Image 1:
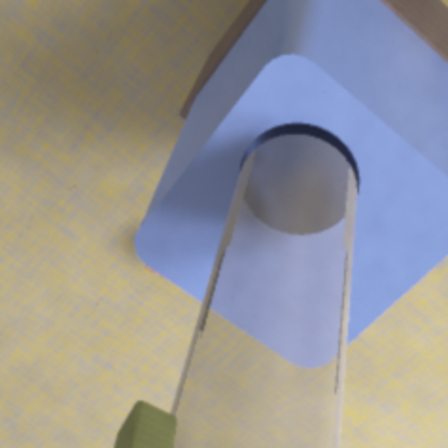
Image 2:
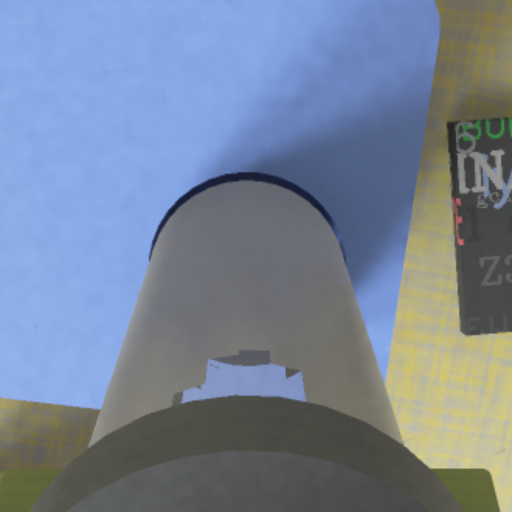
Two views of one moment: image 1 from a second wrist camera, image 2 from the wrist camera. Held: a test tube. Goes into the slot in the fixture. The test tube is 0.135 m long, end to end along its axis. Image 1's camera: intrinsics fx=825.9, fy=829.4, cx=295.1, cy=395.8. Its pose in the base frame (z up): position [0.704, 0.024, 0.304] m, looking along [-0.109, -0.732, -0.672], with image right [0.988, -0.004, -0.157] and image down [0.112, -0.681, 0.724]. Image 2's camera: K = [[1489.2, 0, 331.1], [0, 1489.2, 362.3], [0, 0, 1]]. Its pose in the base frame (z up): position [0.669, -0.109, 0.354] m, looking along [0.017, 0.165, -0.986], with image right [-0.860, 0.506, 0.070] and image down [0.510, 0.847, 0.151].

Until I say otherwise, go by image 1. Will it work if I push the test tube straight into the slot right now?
Yes. It's lined up and straight, so guide it straight in.
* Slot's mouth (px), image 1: (299, 181)
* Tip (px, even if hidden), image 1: (297, 189)
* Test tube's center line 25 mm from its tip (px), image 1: (288, 244)
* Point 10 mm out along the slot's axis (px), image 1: (295, 201)
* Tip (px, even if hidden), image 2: (247, 276)
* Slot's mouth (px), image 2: (247, 270)
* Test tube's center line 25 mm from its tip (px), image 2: (247, 314)
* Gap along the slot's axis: 4.1 mm
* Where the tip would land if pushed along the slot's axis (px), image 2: (247, 270)
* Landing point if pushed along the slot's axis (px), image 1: (299, 181)
